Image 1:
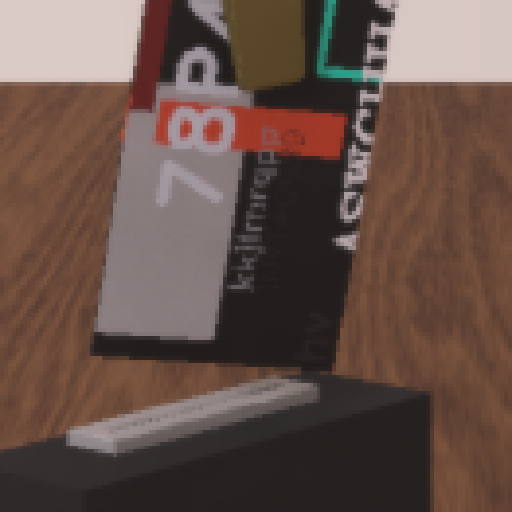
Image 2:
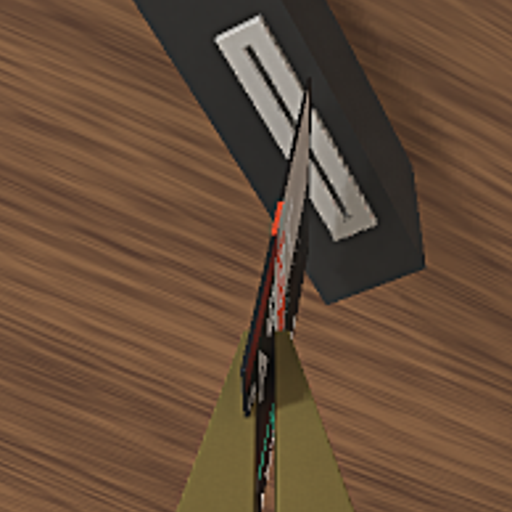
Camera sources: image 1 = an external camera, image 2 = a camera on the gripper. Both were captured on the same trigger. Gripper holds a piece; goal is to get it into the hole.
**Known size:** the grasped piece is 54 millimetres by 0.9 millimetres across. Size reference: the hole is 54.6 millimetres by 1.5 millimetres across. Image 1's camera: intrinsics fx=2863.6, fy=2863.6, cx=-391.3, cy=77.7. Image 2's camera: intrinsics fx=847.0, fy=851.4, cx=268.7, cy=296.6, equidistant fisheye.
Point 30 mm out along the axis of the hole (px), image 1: (196, 263)

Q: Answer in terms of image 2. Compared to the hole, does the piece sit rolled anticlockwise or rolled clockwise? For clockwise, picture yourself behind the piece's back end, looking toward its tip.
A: Clockwise

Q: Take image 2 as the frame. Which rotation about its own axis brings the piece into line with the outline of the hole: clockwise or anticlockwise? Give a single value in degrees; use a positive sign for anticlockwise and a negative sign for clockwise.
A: 28

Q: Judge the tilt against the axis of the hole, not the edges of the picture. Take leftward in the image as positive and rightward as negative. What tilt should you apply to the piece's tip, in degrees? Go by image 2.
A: 4°
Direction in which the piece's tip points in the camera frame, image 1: [-0.12, 0.98, 0.17]
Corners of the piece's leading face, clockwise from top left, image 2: (307, 81), (311, 81), (309, 245), (305, 244)

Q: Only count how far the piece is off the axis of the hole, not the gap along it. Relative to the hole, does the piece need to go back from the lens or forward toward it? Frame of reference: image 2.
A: Forward toward the lens, 4 mm.
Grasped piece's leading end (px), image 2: (308, 169)
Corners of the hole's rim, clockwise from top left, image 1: (109, 428), (274, 384), (280, 386), (115, 429)
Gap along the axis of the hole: 8 mm
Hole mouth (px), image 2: (300, 137)
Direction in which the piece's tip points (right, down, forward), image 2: [0.15, -0.72, 0.68]
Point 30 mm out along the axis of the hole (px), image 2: (294, 200)

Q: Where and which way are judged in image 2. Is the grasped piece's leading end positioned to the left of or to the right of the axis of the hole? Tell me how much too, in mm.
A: Right, 3 mm
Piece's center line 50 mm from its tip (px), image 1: (250, 128)
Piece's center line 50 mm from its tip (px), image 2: (279, 317)
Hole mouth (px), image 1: (196, 406)
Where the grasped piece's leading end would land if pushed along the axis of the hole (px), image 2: (309, 153)
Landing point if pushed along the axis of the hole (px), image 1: (212, 402)
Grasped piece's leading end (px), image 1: (212, 363)

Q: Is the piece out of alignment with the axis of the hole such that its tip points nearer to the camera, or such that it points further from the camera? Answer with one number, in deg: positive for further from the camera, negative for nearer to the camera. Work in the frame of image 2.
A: -8

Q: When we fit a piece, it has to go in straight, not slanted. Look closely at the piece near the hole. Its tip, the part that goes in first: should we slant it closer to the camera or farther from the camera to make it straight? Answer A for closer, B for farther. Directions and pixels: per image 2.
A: B
